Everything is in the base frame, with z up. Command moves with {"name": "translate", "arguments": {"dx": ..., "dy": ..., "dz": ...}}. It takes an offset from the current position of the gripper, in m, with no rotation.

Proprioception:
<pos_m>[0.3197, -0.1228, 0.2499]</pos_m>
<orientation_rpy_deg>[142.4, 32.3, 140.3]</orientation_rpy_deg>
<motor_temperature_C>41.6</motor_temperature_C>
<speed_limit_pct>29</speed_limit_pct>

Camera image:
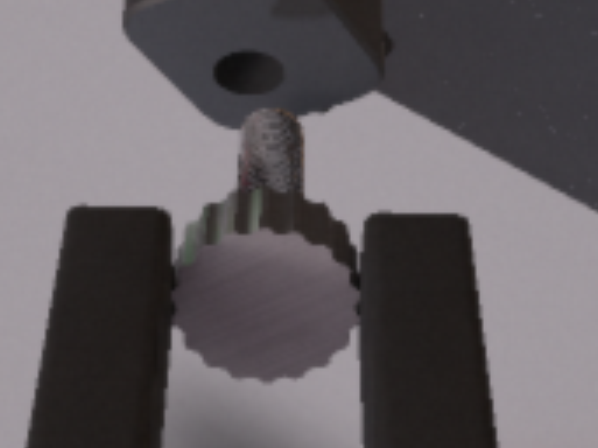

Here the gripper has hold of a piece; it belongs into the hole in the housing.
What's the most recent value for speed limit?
29%

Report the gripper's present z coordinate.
0.2499 m
